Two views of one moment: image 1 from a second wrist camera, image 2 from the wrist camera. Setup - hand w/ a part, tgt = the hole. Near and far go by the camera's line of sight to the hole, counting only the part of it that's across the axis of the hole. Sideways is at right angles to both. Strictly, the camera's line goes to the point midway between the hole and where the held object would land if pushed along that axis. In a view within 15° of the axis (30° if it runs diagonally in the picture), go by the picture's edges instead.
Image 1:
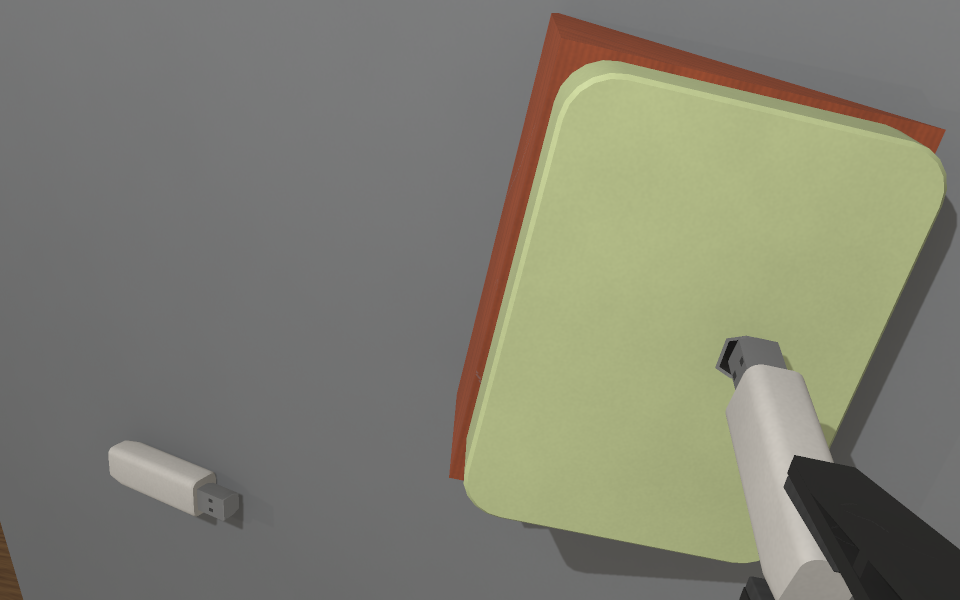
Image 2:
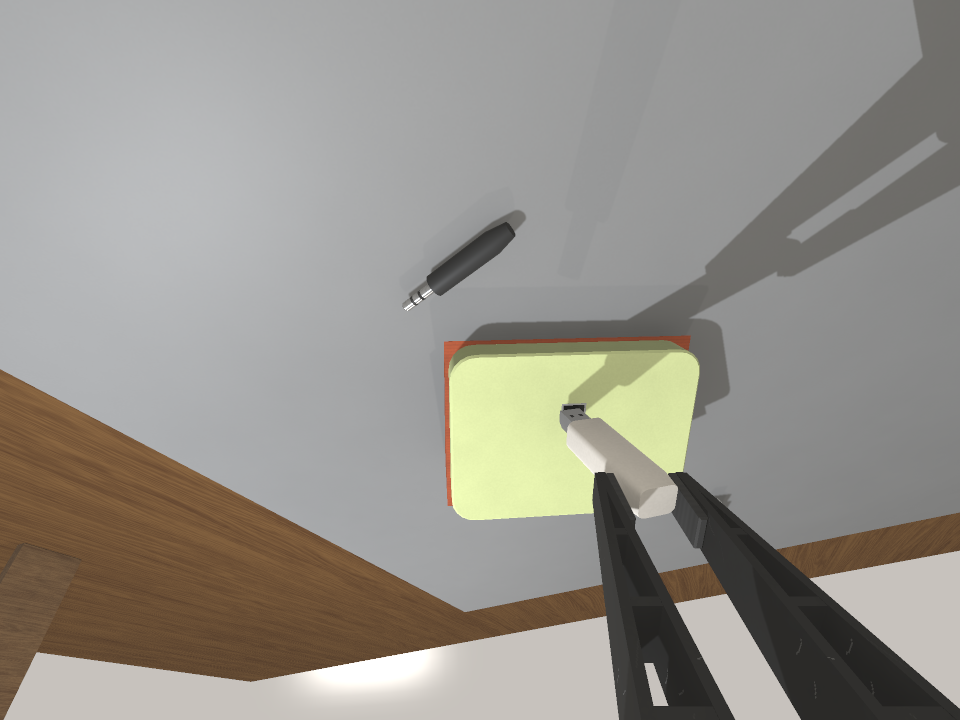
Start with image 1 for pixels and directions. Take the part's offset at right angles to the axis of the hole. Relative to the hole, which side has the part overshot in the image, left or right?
Right
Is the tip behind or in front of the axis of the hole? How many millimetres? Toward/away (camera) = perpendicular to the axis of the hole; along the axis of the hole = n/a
In front, 2.0 mm
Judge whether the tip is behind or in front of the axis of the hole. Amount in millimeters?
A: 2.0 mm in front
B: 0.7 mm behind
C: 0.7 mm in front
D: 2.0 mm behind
A
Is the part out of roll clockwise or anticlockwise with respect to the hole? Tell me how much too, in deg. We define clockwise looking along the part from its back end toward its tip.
0 degrees
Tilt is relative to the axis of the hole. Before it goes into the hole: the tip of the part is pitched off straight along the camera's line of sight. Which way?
Toward the lens
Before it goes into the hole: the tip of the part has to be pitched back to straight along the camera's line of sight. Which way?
Away from the lens
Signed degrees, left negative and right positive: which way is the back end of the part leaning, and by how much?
-7°
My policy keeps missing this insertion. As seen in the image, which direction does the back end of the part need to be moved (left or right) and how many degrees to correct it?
Right, 7 degrees
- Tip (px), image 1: [751, 353]
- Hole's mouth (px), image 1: [742, 357]
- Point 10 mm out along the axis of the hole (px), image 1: [755, 383]
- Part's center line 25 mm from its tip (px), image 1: [778, 446]
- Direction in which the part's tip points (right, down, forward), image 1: [0.06, -0.57, 0.82]
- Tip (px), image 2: [568, 417]
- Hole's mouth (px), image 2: [573, 414]
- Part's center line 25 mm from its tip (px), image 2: [603, 450]
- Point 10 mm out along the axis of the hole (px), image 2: [581, 425]
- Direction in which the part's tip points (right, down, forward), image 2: [-0.28, -0.31, 0.91]
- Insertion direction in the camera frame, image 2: [-0.10, -0.32, 0.94]
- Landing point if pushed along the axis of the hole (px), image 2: [566, 414]
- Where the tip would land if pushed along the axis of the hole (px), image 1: [747, 345]
